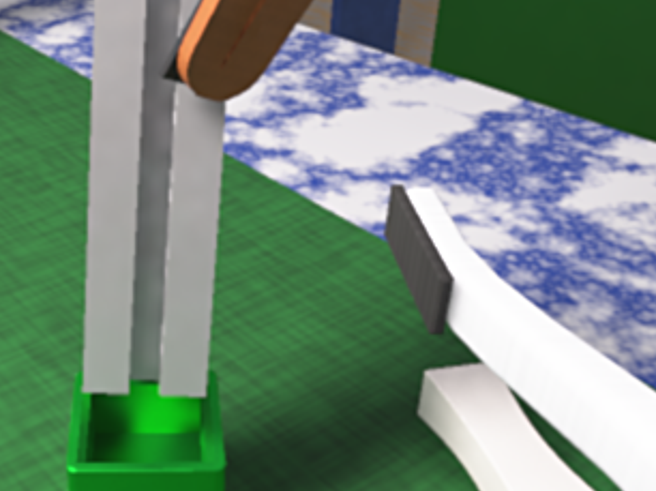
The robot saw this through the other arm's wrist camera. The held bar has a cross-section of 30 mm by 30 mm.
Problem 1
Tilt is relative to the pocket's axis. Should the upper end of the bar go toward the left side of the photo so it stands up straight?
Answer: Yes
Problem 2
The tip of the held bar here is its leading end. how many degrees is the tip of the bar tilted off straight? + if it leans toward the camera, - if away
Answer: +14°
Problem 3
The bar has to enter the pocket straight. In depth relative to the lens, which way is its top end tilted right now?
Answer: Away from the lens
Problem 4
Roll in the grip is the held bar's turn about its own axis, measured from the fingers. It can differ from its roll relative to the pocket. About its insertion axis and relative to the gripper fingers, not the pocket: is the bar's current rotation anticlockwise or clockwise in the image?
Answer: clockwise
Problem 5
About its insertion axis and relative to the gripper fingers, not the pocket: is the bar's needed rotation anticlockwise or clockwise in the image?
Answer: anticlockwise
